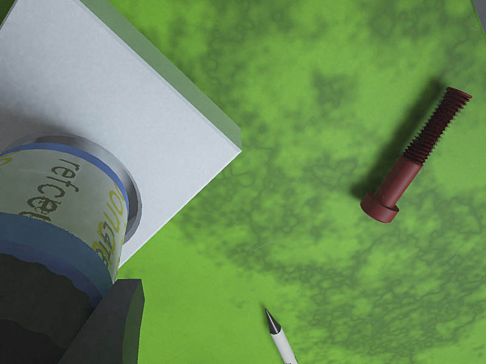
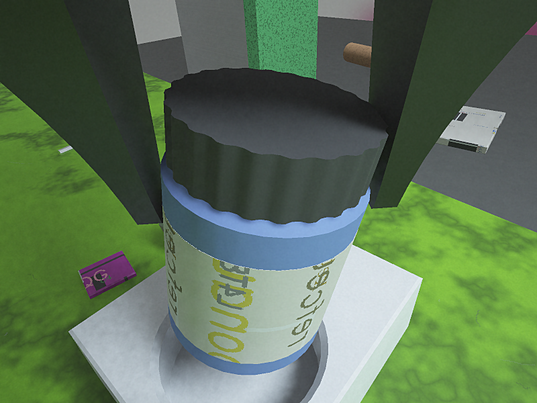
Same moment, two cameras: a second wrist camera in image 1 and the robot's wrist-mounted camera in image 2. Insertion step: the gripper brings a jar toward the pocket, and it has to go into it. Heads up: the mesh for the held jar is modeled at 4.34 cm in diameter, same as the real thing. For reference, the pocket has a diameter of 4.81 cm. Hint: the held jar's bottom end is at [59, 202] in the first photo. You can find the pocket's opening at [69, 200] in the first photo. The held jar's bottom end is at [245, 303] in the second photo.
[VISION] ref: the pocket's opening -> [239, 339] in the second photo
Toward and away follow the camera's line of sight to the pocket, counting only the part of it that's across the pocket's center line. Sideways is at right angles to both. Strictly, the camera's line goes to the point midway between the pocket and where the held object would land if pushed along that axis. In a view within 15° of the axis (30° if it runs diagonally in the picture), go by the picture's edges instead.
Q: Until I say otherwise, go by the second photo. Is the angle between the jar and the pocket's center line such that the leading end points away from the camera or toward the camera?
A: away
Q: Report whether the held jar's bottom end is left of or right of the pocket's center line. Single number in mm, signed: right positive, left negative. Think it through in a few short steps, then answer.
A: Leading end at [245, 303], pocket at [239, 339]
Gap along the axis ≈ 10.0 mm
Pushed straight in, it lands at [248, 324]
Its miss has a component of 11.2 px right
Scale that way ≈ 3.33 px/mm
Offset = 11.2 / 3.33 = 3.4 mm
Answer: 3.4
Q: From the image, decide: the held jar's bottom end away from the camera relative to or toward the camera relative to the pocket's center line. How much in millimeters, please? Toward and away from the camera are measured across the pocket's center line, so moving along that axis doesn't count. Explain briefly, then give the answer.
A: The second photo: leading end at [245, 303], pocket at [239, 339]
The first photo: leading end at [59, 202], pocket at [69, 200]
Let g be the gap along the axis, d the offset away from the second photo's camera, and s the offset to the right in the second photo
s ≈ 3.4 mm
In the second photo it looks 9.1 mm out along the axis: 0.55 g + 0.84 d - 0.02 s = 9.1
In the first photo it looks 2.3 mm out along the axis: 0.64 g - 0.44 d - 0.63 s = 2.3
Solving: g = 10.0 mm, d = 4.4 mm
Answer: away, 4.4 mm
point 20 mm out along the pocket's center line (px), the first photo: [38, 232]
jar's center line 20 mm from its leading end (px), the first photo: [38, 240]
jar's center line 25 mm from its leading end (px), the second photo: [255, 241]
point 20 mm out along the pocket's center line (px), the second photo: [232, 295]
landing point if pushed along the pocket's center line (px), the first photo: [73, 188]
